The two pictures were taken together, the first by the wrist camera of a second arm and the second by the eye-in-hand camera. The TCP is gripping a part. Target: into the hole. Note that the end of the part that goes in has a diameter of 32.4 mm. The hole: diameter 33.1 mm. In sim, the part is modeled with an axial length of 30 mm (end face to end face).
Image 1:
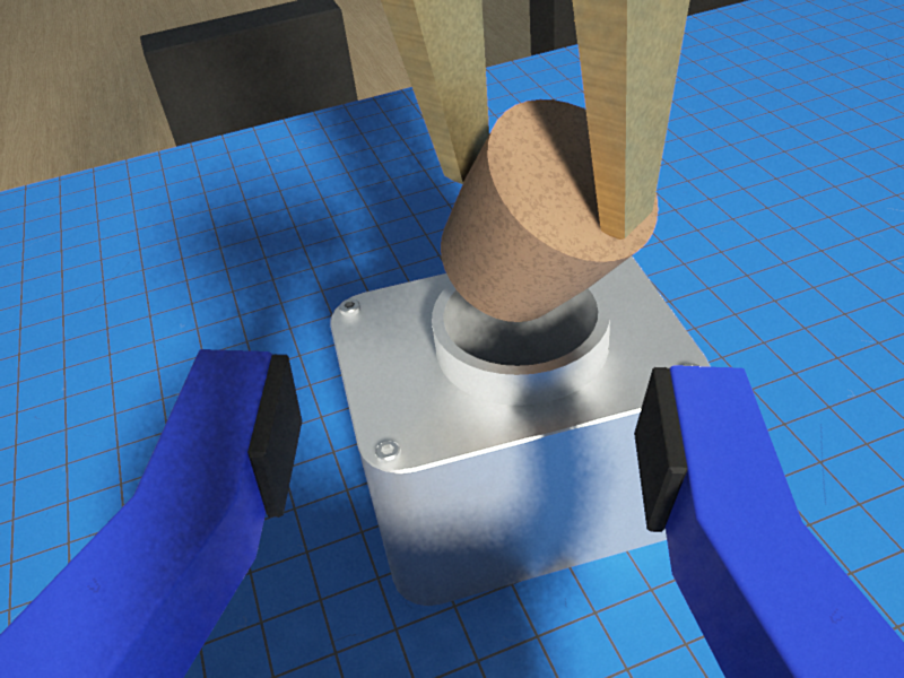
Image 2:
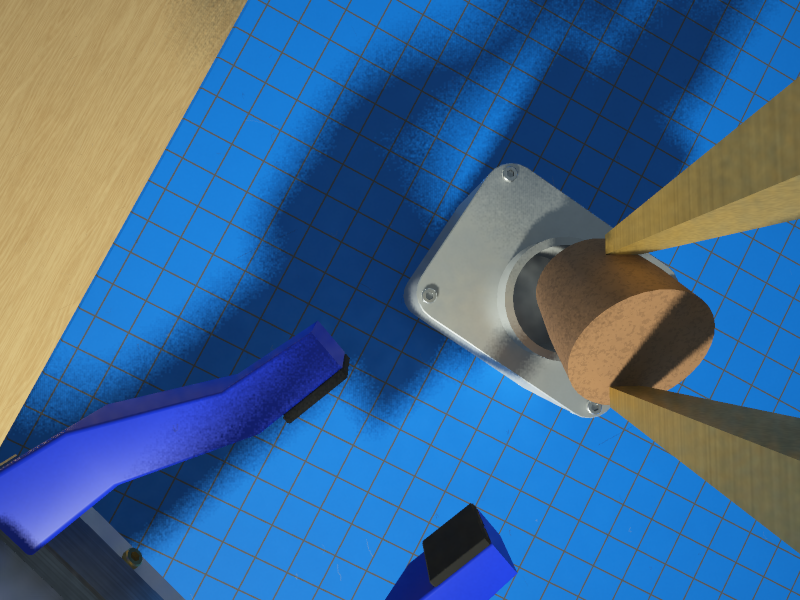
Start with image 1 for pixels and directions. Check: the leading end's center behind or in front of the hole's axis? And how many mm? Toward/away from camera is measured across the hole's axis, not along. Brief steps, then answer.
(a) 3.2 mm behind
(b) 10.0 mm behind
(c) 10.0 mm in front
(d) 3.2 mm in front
Image 1: leading end at (504, 260), hole at (520, 311)
Image 2: leading end at (585, 283), hole at (566, 299)
Let g be the gap along the axis, d the offset away from image 1's camera, and s the offset to the right in image 1
s ≈ -2.8 mm
In image 1 it looks 10.8 mm out along the axis: 0.76 g + 0.65 d + 0.01 s = 10.8
In image 2 it looks -4.2 mm across the axis (down is positive): -0.63 d + 0.78 s = -4.2
Solving: g = 11.5 mm, d = 3.2 mm
Final answer: a
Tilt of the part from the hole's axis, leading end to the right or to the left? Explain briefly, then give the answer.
Leading end at (504, 260)
30 mm back along its center line: (575, 177)
If it were straight, that would be at (495, 130)
The difference has a component of 76.0 px to the right
At about 5.56 px/mm, that's 76.0 / 5.56 = 13.7 mm
Its tail end leans asin(13.7 / 30) = 27° that way, so its leading end points to the left
Final answer: left
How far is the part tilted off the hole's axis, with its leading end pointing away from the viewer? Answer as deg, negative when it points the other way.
22
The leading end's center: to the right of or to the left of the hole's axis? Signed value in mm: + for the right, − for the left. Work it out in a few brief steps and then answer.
Leading end at (504, 260), hole at (520, 311)
Gap along the axis ≈ 11.5 mm
Pushed straight in, it lands at (506, 302)
Its miss has a component of 12.8 px to the left
Scale that way ≈ 4.64 px/mm
Offset = 12.8 / 4.64 = 2.8 mm
Final answer: -2.8
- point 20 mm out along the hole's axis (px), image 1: (516, 235)
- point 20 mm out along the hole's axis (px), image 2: (597, 298)
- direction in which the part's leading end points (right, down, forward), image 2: [-0.11, -0.55, 0.83]
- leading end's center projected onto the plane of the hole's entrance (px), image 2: (568, 285)
